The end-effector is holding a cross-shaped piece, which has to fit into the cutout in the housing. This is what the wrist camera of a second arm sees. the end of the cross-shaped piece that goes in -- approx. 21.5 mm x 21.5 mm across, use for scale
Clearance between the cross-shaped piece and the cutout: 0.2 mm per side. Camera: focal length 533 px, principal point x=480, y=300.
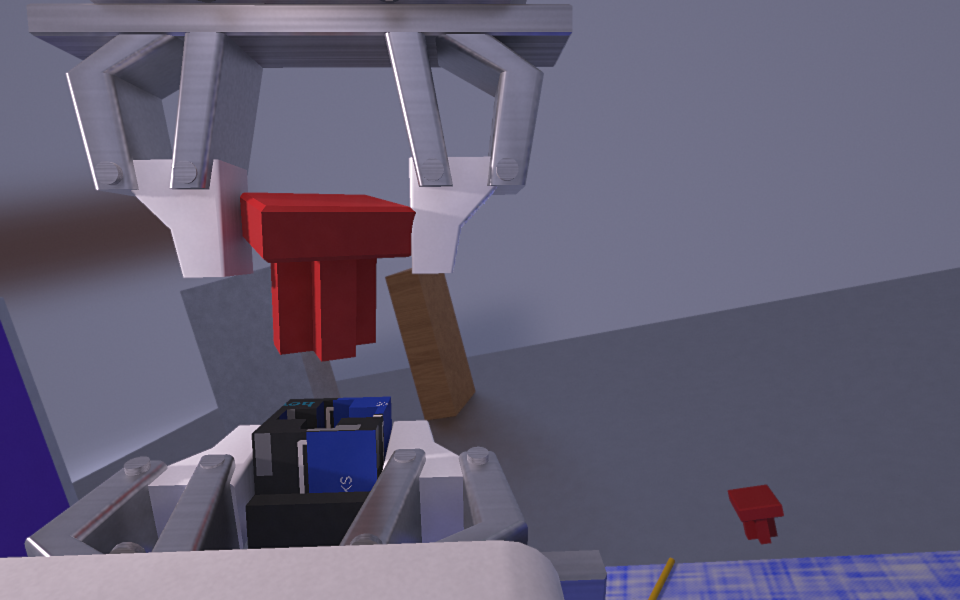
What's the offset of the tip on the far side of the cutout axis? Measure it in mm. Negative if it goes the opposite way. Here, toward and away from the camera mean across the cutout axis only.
0

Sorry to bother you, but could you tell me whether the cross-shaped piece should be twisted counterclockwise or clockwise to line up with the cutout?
Clockwise

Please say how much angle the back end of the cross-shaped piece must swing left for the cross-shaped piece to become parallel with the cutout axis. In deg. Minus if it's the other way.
+1

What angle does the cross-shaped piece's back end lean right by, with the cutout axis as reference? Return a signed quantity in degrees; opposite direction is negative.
+1

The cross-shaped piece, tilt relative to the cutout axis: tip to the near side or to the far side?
Far side

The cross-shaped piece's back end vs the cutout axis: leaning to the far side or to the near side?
Near side

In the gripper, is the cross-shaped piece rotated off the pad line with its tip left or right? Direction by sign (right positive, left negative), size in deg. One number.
-4

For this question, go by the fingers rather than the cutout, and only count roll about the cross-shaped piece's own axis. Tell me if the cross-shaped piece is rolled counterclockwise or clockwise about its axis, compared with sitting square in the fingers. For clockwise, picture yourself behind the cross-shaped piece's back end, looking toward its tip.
Counterclockwise

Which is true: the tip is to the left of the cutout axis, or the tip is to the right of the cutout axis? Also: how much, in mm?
0 mm

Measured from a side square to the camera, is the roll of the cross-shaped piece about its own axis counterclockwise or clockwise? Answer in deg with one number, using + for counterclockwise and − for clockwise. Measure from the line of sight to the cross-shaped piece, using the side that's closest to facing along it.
+15
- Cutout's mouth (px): x=328, y=413
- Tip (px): x=325, y=343
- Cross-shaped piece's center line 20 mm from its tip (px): x=324, y=258
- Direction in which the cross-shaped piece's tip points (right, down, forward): [-0.06, 0.96, 0.26]
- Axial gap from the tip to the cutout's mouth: 17 mm
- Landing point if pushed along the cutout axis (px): x=328, y=413
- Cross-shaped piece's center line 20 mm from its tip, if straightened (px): x=322, y=256
